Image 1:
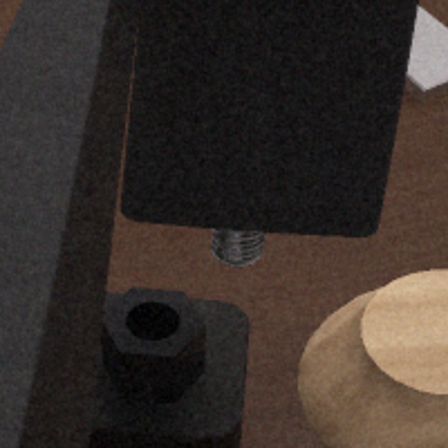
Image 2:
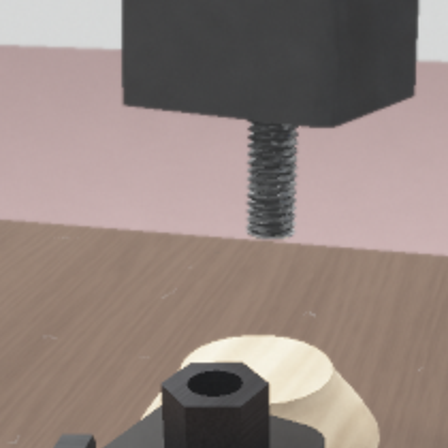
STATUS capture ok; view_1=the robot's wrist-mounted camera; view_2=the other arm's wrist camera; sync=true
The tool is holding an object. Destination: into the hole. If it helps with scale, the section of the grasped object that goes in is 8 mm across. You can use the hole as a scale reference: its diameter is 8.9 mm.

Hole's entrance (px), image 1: (152, 321)
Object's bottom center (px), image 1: (236, 250)
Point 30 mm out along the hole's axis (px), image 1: (152, 192)
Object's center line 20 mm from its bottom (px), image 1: (250, 153)
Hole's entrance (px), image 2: (214, 383)
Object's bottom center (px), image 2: (270, 233)
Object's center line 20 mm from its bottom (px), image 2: (273, 105)
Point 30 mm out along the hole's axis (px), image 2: (209, 201)
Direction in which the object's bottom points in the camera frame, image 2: [-0.02, 0.92, 0.40]
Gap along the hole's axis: 21.6 mm
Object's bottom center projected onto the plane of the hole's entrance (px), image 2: (271, 355)
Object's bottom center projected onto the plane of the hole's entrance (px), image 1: (231, 339)
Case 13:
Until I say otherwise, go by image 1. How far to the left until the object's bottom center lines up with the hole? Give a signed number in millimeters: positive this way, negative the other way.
12.7
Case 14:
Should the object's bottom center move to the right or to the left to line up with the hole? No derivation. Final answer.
Left
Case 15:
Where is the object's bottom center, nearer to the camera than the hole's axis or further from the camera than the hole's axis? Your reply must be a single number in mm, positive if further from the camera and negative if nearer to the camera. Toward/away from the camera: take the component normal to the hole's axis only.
-3.8
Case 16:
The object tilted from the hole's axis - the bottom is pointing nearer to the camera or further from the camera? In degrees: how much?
0 degrees
